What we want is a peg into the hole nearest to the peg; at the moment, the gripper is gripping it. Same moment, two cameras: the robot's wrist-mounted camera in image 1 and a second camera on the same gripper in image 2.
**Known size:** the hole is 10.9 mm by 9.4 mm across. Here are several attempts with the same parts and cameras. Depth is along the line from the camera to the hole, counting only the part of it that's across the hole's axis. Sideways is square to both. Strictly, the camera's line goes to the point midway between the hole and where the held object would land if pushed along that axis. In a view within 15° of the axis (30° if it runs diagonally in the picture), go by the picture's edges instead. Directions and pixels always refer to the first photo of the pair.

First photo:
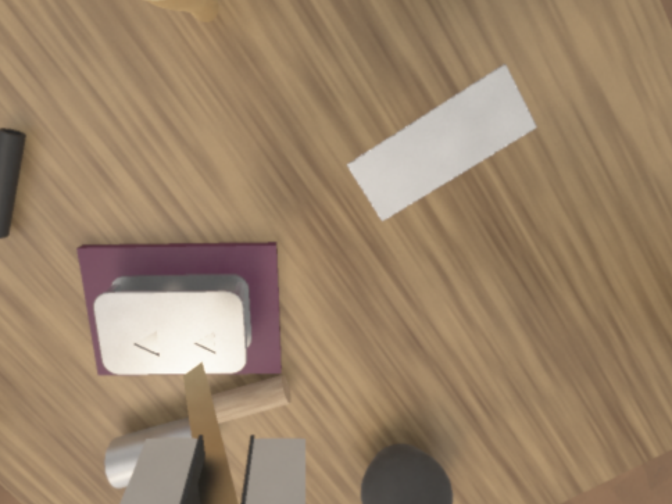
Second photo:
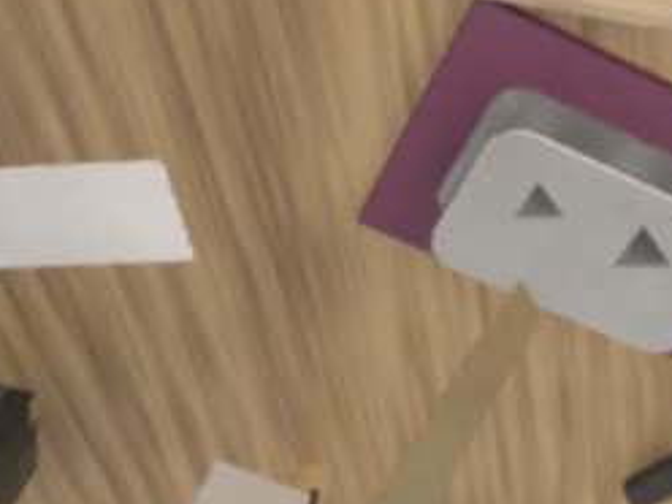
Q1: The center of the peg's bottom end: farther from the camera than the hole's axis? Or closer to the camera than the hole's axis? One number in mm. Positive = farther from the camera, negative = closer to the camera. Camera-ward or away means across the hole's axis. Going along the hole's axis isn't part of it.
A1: -3.9
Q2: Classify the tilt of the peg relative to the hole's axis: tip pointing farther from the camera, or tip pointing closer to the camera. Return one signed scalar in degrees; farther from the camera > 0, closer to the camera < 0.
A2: 16.5
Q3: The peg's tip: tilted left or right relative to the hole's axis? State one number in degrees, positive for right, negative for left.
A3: -13.6
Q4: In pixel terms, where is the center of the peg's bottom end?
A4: (196, 372)
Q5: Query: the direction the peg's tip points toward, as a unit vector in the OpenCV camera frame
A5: [-0.32, -0.10, 0.94]

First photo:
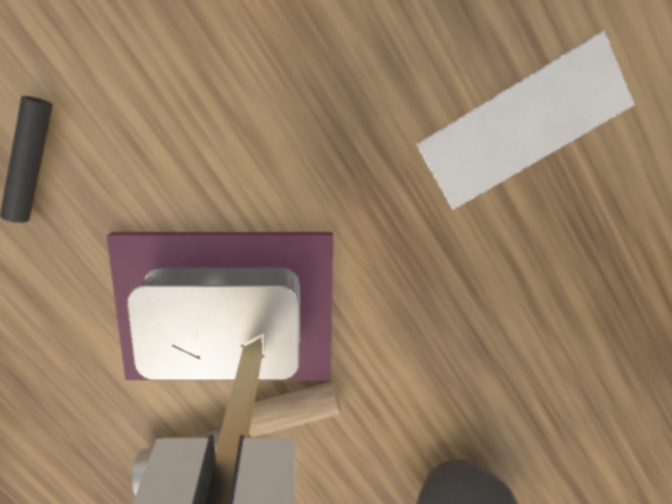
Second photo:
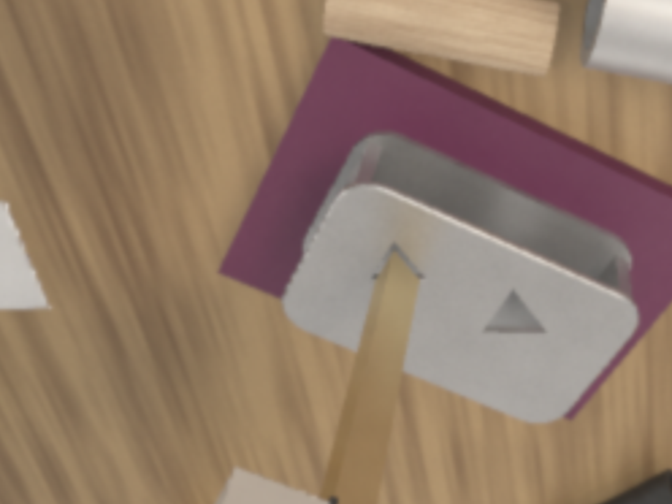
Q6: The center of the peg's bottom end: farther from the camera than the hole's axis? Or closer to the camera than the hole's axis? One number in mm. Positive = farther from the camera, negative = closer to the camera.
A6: 0.0
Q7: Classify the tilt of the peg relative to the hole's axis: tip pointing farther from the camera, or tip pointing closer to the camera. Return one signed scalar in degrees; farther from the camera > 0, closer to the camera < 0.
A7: 0.0
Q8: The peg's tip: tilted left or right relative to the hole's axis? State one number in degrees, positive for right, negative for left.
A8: 0.0
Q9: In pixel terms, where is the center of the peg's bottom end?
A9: (255, 347)
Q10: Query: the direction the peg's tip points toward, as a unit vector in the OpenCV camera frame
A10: [0.00, -0.27, 0.96]

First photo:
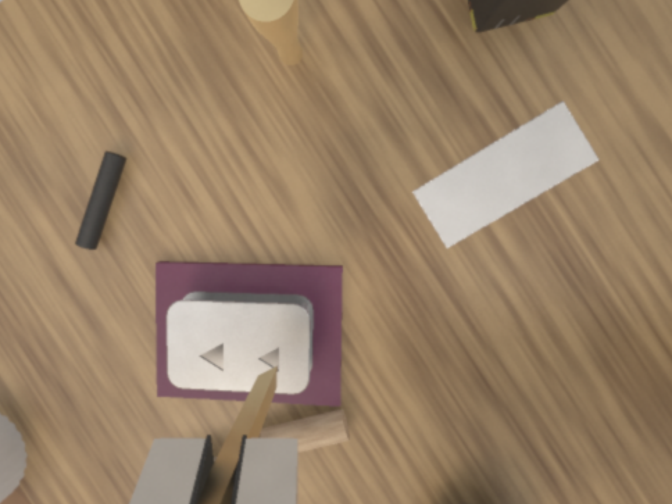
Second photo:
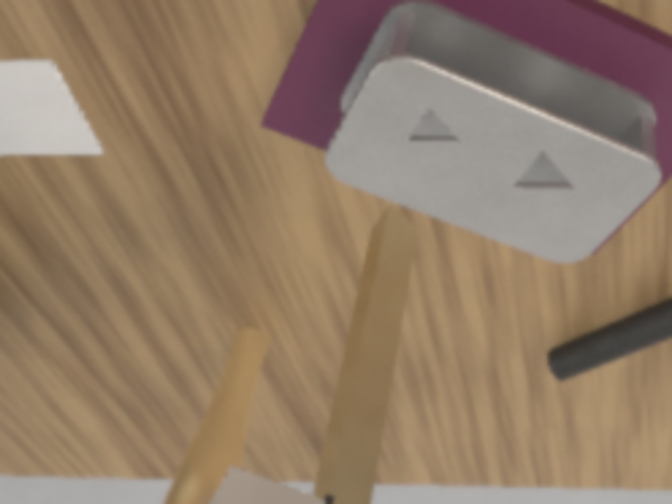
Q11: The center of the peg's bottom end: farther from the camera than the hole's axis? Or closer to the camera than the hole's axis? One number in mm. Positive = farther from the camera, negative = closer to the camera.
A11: -3.6
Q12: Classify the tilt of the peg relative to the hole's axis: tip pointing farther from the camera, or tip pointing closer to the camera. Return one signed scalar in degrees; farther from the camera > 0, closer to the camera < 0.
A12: 0.0
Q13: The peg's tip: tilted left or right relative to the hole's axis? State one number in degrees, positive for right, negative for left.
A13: 0.0
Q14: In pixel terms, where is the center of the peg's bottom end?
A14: (270, 375)
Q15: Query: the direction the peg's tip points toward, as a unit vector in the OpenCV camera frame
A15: [0.09, -0.06, 0.99]
